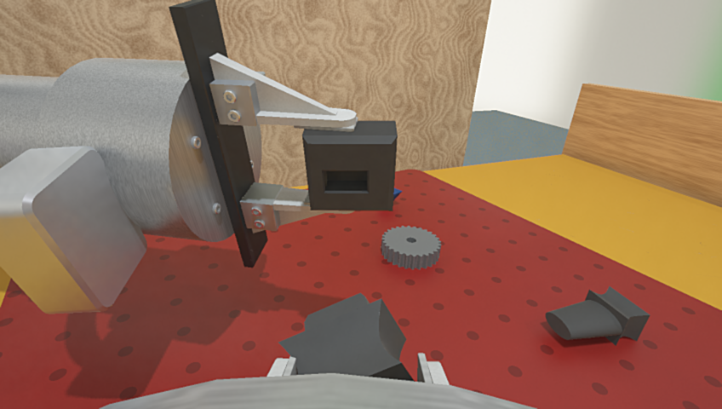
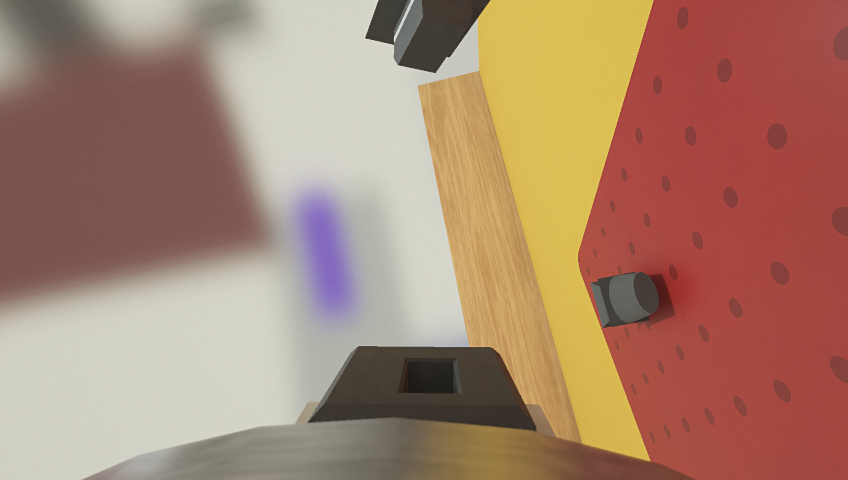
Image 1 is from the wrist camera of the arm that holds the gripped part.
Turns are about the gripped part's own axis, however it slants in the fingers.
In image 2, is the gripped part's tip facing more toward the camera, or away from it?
toward
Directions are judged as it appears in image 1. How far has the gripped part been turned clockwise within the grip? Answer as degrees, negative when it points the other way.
-22
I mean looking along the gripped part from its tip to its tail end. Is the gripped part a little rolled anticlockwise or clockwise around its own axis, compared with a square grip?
clockwise
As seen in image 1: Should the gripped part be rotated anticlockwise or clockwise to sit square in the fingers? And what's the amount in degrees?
clockwise, 22°
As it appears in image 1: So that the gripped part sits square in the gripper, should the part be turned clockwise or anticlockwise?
clockwise
